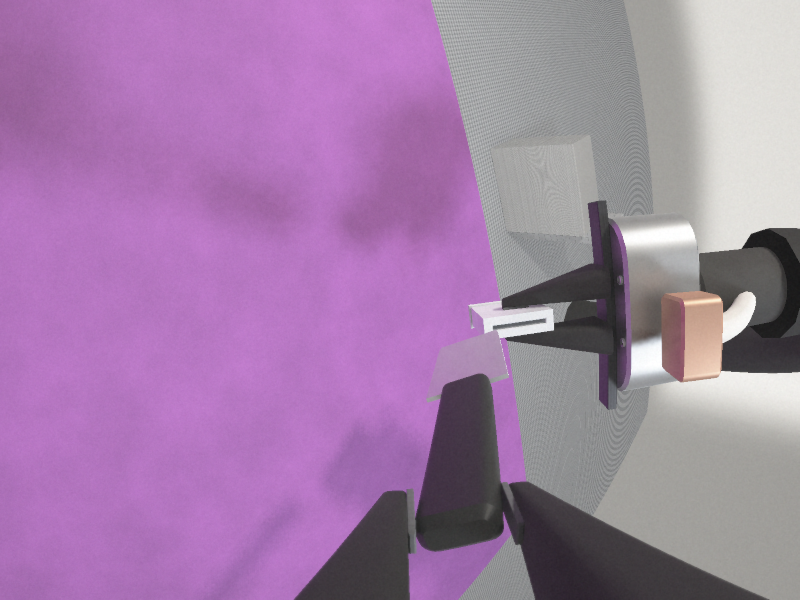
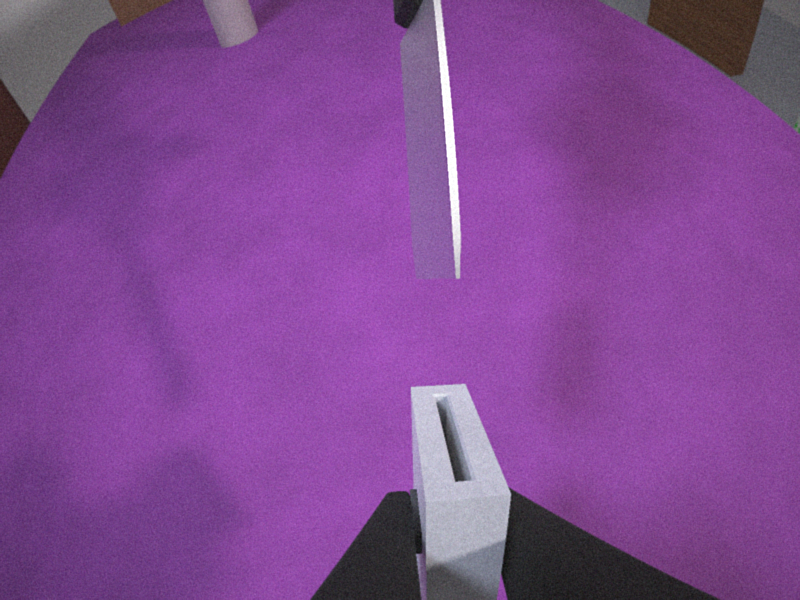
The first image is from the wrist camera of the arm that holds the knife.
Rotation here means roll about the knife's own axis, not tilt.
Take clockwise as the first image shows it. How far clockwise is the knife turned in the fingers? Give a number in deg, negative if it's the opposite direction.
-18
